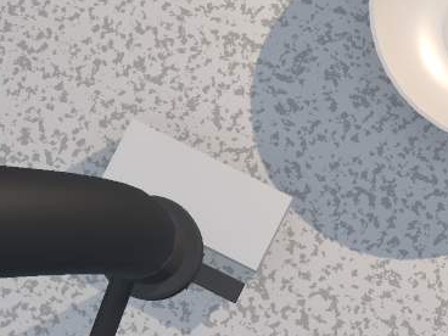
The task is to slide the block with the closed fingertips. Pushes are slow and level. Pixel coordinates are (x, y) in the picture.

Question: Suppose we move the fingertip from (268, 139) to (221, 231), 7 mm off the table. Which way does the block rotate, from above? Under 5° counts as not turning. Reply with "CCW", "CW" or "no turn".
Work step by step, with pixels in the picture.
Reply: In the picture, it goes mostly down.
The center of mass is at (195, 197).
The push's line passes right of the center of mass.
Pushing down, right of the center of mass, turns it clockwise.
Answer: CW
